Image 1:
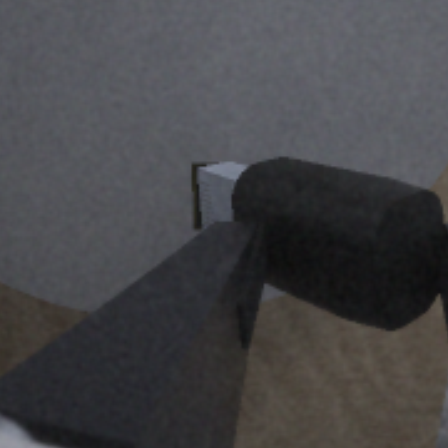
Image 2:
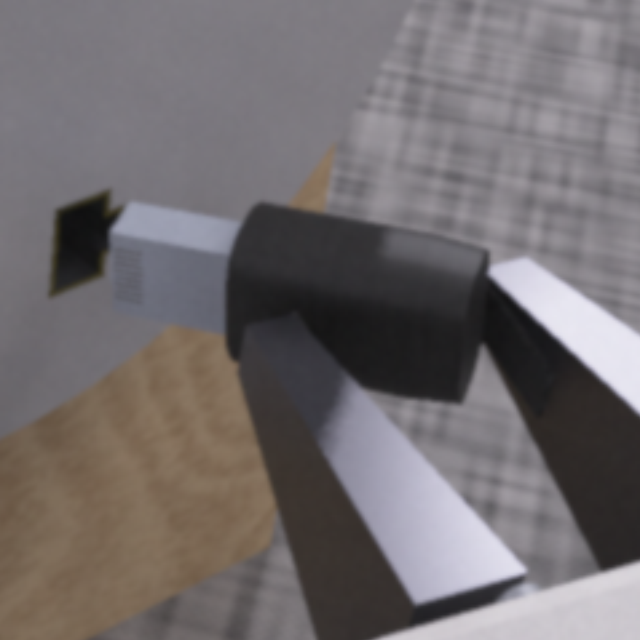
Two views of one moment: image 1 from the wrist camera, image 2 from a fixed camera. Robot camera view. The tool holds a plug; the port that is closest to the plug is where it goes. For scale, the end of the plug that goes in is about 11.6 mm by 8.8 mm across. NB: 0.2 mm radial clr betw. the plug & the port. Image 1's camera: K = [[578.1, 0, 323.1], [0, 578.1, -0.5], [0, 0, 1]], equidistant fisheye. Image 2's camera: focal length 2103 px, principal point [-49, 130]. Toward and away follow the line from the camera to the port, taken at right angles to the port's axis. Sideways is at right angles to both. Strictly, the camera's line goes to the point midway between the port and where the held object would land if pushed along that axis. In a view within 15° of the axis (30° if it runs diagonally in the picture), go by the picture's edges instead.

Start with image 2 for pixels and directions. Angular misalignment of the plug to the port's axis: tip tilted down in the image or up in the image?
down
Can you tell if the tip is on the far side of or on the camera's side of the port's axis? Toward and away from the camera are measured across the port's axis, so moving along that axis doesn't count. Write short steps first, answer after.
Image 2: tip at [120, 256], port at [79, 243]
Image 1: tip at [215, 197], port at [215, 197]
Let g be the gap along the axis, d the offset away from image 2's camera, and s the offset downward in image 2
s ≈ -1.9 mm
In image 2 it looks 4.6 mm out along the axis: 0.79 g + 0.62 d = 4.6
In image 1 it looks 0.0 mm across the axis (right is positive): 0.62 d - 0.79 s = 0.0
Solving: g = 7.7 mm, d = -2.4 mm
So: camera's side
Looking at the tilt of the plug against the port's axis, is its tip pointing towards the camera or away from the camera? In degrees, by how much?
18° towards
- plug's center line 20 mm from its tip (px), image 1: [291, 224]
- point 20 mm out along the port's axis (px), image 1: [218, 243]
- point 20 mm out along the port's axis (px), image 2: [184, 332]
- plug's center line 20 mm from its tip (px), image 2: [284, 289]
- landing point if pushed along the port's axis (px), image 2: [80, 223]
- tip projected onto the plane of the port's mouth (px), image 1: [214, 182]
